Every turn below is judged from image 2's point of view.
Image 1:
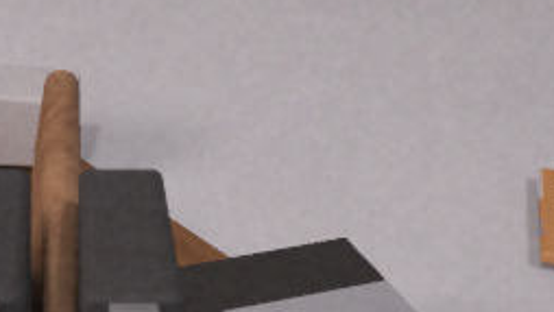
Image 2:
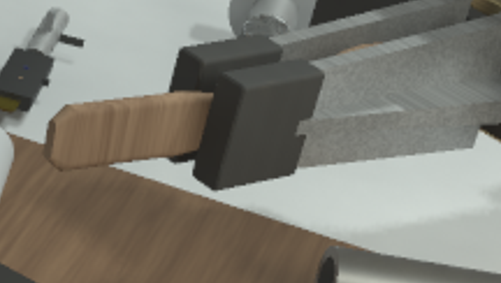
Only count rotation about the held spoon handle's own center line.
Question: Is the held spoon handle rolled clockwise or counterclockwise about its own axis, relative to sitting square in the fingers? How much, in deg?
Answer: Counterclockwise, 8°
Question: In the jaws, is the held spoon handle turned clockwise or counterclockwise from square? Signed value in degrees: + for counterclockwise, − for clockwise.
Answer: 8
